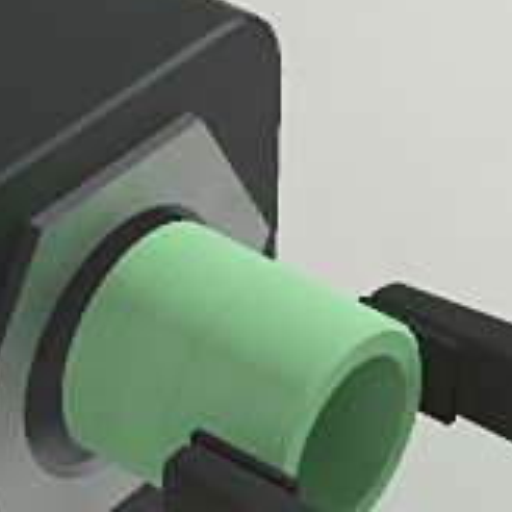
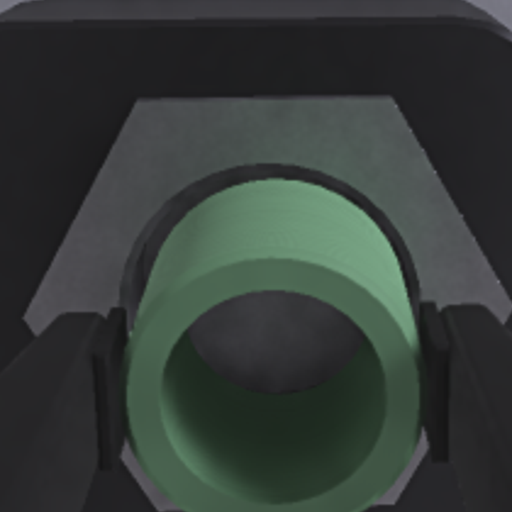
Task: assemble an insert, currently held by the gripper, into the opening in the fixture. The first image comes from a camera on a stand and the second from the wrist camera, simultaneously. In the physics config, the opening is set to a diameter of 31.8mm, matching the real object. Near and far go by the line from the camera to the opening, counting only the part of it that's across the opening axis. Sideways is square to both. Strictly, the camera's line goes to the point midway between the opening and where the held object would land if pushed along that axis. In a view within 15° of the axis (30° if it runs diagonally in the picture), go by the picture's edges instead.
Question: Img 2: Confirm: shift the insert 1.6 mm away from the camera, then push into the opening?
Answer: Yes. It's already straight, so go ahead.
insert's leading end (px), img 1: (143, 335)
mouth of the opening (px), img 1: (122, 340)
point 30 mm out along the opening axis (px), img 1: (322, 443)
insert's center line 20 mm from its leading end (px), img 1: (275, 403)
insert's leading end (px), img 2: (277, 305)
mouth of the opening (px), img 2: (271, 312)
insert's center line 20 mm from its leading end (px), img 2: (275, 362)
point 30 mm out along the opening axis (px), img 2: (266, 402)
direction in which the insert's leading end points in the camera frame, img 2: [-0.06, -0.30, 0.95]
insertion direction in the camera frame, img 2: [-0.06, -0.30, 0.95]
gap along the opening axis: 2.6 mm
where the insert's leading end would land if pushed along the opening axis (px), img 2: (277, 299)
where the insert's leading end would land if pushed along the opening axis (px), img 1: (127, 327)
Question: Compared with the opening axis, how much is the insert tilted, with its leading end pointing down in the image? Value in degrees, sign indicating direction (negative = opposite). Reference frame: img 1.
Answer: 0
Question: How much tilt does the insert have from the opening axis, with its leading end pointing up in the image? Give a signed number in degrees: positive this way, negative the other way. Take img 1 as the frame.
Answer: 0
